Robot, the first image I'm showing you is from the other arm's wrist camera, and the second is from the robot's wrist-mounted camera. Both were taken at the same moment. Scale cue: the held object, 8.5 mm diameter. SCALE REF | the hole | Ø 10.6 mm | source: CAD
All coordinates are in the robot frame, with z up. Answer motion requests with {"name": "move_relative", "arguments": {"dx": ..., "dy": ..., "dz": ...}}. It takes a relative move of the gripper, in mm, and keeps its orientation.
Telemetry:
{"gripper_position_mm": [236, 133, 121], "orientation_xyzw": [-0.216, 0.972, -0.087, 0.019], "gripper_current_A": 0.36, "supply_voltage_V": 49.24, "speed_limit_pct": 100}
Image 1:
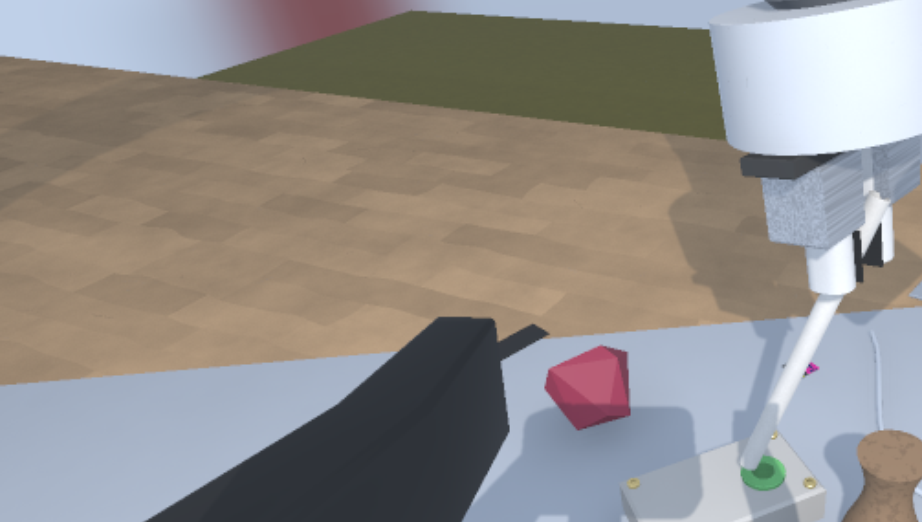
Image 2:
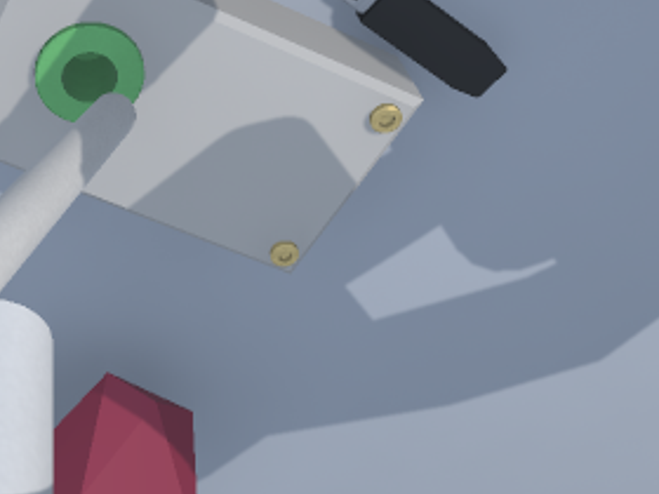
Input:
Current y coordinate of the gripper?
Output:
133 mm
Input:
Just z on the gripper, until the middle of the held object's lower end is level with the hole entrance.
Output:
{"name": "move_relative", "arguments": {"dx": 0, "dy": 0, "dz": -5}}
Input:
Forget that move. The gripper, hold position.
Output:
{"name": "move_relative", "arguments": {"dx": 0, "dy": 0, "dz": 0}}
